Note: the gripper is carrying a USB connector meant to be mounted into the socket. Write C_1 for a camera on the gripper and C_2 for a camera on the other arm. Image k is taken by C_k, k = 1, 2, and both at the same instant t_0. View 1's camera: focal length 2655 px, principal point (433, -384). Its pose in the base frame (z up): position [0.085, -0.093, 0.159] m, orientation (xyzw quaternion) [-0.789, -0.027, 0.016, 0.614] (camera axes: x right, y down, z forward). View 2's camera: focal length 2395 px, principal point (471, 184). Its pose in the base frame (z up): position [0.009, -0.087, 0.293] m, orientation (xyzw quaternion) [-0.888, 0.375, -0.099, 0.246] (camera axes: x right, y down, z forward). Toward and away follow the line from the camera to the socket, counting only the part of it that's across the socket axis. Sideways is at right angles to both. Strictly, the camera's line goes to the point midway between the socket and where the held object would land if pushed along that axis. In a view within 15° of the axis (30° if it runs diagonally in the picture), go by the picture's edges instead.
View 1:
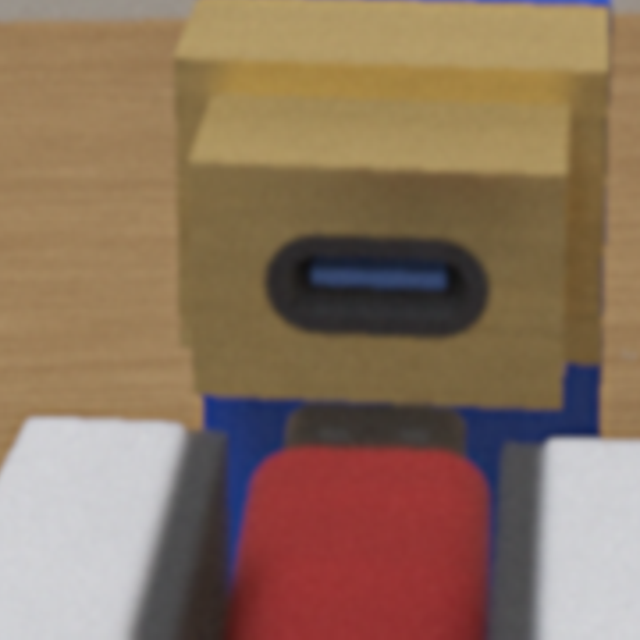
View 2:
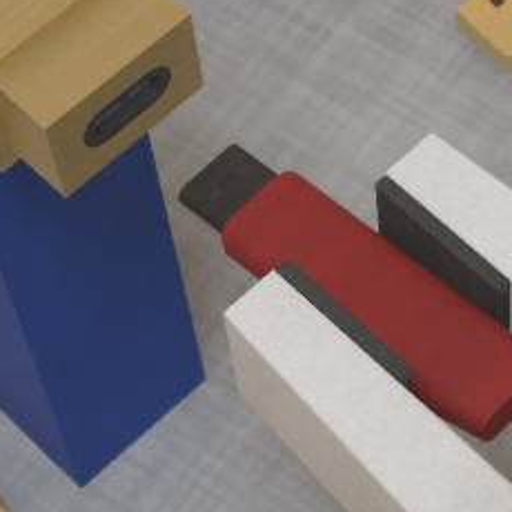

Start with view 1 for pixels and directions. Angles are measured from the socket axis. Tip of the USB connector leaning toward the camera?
No

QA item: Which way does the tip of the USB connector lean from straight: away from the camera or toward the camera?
The tip leans 5.4° away from the camera.

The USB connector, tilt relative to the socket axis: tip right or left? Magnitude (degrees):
Left, 1.4°

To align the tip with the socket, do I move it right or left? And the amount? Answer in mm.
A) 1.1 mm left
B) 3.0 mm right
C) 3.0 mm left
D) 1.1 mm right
A

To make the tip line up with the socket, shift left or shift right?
Left

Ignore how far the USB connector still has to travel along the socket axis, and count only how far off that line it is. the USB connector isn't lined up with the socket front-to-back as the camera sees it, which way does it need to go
forward, toward the camera
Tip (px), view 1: (376, 428)
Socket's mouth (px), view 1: (376, 286)
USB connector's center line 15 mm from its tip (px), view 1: (360, 597)
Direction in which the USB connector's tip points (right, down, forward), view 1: [0.02, -0.16, 0.99]
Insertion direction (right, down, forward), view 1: [0.06, -0.25, 0.97]
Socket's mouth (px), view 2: (127, 106)
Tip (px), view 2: (207, 172)
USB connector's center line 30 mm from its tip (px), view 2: (431, 342)
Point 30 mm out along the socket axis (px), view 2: (339, 293)
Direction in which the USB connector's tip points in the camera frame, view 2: [-0.74, -0.53, 0.42]
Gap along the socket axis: 10.5 mm
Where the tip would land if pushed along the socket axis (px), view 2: (136, 109)
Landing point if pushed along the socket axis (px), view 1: (394, 314)

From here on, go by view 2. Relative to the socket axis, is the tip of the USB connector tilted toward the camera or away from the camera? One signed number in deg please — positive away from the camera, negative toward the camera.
4.2
